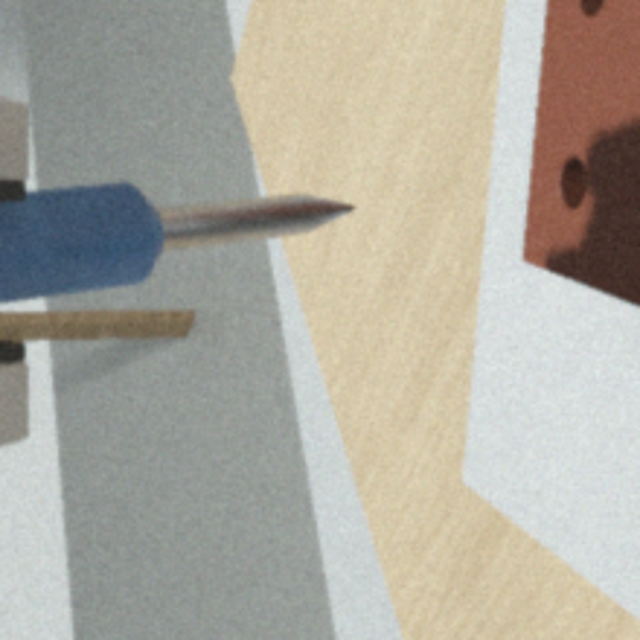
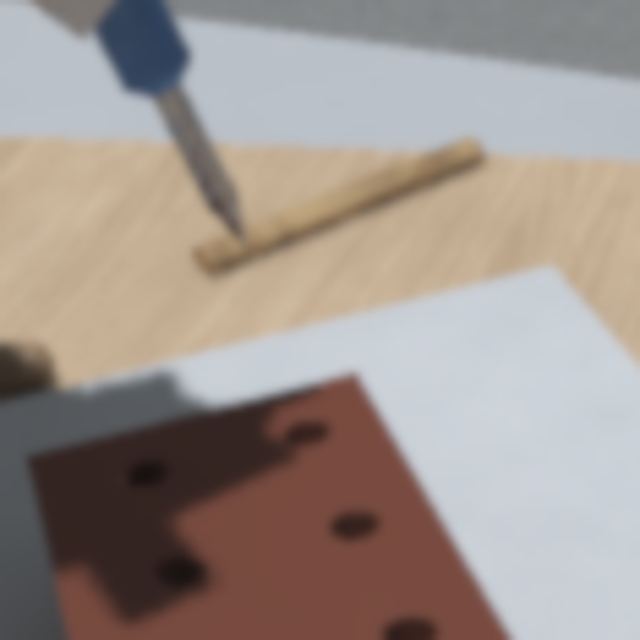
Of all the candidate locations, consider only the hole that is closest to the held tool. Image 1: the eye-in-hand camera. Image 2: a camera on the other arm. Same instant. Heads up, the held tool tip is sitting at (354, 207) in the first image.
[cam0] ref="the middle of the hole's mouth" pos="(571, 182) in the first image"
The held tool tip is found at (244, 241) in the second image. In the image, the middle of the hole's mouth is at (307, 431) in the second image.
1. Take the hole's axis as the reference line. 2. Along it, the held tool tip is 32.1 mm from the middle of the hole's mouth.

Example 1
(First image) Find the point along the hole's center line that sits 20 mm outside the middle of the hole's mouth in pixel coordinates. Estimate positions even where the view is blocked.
(434, 177)

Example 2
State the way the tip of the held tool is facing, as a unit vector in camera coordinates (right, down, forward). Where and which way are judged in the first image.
[0.74, -0.13, 0.66]

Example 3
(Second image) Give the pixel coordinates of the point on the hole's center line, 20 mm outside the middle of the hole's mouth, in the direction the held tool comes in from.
(289, 318)

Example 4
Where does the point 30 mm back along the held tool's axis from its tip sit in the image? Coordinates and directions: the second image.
(153, 63)

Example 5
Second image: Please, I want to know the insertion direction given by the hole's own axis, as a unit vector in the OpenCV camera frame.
[0.10, 0.86, 0.50]

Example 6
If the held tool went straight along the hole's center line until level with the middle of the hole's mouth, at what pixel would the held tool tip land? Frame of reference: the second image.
(275, 426)

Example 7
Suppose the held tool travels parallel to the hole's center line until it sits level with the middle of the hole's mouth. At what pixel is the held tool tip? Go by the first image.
(585, 213)

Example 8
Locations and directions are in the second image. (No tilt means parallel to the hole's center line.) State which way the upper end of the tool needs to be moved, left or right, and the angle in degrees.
Right, 16 degrees

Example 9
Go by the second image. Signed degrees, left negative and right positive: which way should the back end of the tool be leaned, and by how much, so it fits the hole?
+16°

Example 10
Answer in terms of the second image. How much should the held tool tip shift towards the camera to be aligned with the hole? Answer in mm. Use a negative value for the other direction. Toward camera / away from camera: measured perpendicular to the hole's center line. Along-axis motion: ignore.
2.7
